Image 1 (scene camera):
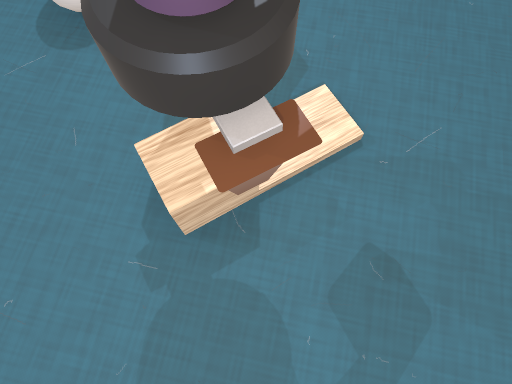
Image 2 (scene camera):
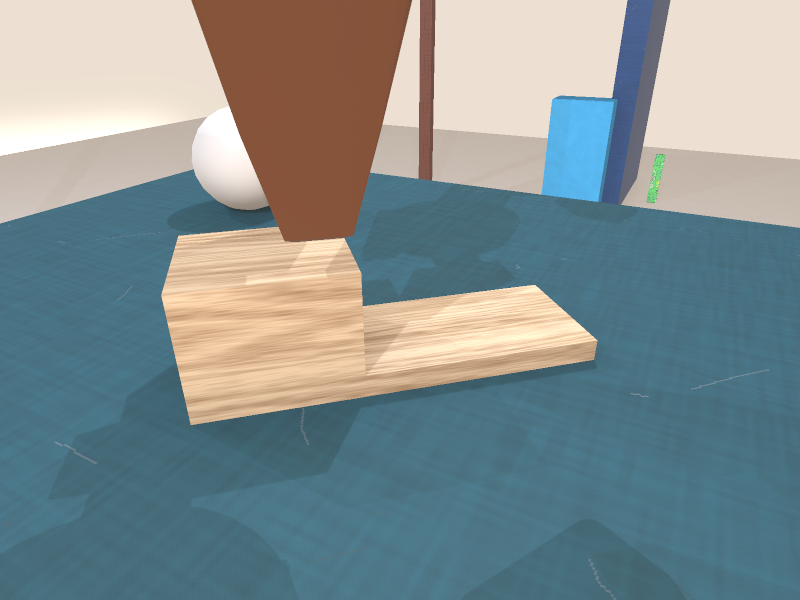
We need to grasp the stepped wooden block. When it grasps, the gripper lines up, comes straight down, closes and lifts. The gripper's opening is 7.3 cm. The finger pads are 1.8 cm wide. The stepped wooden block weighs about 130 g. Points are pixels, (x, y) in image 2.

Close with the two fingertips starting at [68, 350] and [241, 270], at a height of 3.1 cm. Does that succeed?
No
